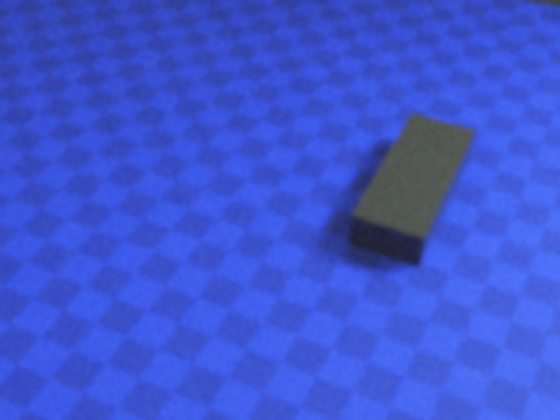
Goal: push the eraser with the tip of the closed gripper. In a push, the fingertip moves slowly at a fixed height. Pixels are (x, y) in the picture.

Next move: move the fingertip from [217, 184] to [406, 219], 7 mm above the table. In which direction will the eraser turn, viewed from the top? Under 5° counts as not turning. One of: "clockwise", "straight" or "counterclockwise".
counterclockwise
